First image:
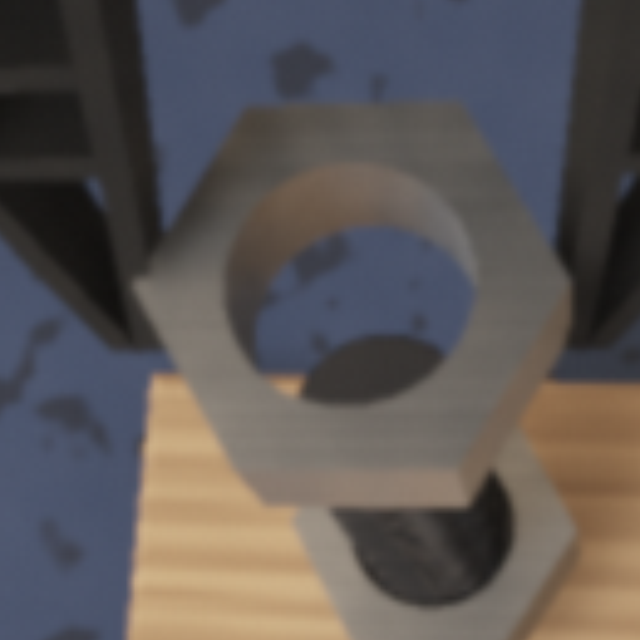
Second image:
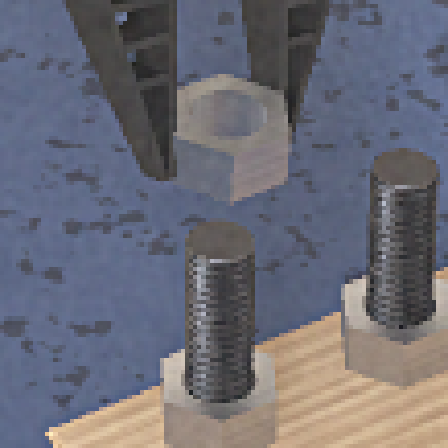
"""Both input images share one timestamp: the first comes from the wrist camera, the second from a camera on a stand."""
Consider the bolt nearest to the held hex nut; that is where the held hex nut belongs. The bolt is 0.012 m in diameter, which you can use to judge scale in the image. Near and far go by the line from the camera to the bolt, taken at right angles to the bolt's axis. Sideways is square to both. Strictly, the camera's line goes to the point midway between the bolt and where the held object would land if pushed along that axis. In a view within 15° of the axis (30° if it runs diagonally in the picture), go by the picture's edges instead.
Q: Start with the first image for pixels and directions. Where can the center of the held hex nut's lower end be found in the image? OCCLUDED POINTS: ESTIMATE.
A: (369, 336)
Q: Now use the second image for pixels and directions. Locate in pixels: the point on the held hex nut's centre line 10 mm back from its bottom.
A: (228, 114)
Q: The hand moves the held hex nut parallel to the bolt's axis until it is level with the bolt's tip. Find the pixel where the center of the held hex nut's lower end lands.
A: (224, 235)
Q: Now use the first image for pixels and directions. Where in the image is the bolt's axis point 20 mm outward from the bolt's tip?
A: (332, 318)
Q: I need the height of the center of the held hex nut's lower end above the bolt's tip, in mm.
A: 15.3 mm
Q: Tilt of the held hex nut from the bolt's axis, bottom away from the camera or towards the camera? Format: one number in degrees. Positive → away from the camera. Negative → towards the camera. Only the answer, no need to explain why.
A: 3
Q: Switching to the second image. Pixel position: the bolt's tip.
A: (219, 240)
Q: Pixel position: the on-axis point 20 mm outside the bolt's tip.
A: (220, 144)
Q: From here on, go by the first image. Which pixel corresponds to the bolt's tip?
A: (380, 420)
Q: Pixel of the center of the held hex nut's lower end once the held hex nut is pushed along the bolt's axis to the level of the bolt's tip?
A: (402, 411)
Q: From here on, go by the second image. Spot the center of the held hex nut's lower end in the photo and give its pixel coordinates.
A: (224, 162)
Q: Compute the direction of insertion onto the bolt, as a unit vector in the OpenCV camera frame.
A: [0.03, 0.85, 0.53]
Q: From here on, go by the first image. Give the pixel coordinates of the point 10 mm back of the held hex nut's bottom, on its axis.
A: (348, 284)
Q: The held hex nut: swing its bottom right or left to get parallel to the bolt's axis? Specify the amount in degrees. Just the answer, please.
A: 0 degrees
